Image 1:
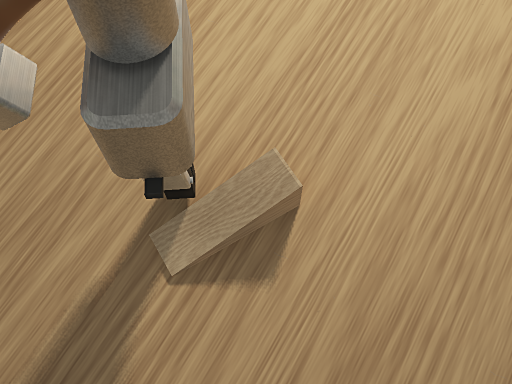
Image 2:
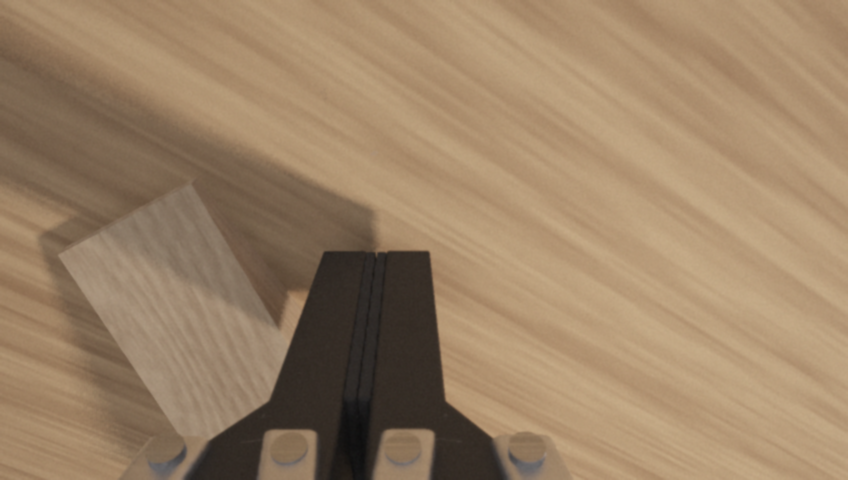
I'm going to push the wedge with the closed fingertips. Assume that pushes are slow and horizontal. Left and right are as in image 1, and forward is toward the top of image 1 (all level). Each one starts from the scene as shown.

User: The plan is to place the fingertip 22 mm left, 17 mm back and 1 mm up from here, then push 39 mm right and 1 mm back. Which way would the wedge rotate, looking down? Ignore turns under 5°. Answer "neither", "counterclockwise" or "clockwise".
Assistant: counterclockwise

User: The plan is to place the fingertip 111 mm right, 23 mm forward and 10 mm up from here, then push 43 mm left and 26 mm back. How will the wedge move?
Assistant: It slides along with almost no turn.

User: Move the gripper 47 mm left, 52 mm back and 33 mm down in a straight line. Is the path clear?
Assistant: No

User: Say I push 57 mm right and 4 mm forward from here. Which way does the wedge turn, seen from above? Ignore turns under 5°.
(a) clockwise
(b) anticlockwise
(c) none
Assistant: a

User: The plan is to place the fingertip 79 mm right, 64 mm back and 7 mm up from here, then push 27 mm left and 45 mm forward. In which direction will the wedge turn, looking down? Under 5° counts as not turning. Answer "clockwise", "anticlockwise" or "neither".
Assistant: anticlockwise

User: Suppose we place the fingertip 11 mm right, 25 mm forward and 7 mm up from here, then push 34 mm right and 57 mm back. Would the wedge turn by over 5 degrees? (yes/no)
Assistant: yes

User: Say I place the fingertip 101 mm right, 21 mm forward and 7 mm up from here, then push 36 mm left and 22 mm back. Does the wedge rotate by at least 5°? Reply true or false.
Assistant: false
